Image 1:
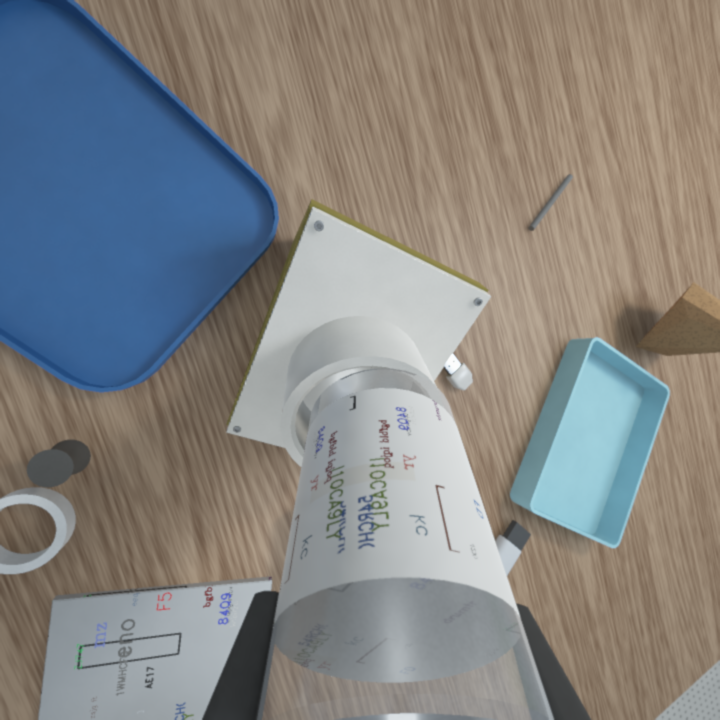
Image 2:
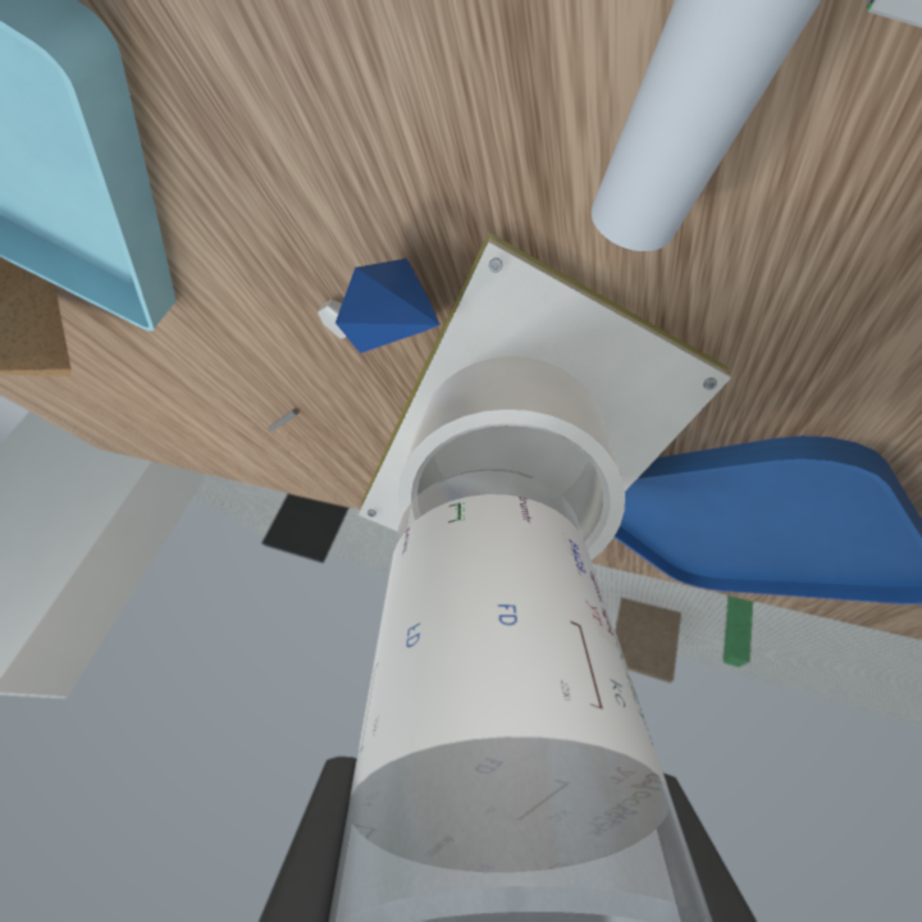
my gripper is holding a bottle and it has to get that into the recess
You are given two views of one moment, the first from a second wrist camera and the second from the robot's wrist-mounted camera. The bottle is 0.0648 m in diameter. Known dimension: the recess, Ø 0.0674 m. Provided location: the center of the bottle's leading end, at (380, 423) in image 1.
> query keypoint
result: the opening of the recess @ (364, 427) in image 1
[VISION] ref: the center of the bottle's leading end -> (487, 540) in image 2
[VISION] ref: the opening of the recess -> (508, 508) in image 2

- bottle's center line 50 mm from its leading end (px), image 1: (387, 524)
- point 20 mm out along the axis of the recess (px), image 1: (369, 457)
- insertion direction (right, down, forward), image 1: [-0.10, -0.50, 0.86]
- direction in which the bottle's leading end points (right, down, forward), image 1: [0.00, -0.54, 0.84]
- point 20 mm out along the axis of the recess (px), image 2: (507, 549)
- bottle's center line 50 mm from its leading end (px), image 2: (497, 669)
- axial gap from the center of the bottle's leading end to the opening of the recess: 8 mm
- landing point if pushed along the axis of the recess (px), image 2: (488, 525)
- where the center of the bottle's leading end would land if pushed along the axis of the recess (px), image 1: (378, 412)
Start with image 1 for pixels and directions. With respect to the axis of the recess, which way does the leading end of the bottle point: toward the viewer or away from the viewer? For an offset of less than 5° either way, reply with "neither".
neither
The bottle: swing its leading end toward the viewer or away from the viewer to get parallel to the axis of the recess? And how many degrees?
away, 1°
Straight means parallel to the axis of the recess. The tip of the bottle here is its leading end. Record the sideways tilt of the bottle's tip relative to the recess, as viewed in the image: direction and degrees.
Right, 6°
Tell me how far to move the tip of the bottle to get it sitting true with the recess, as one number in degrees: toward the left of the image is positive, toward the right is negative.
6°
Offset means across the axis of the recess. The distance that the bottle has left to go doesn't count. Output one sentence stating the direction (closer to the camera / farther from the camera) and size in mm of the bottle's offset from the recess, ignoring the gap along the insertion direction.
The bottle is 7 mm closer to the camera.
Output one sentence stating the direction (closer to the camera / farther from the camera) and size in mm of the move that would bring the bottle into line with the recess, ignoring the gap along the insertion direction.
Move it 7 mm farther from the camera.
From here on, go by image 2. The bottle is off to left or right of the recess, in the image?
Left
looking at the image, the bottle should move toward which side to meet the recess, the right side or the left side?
the right side
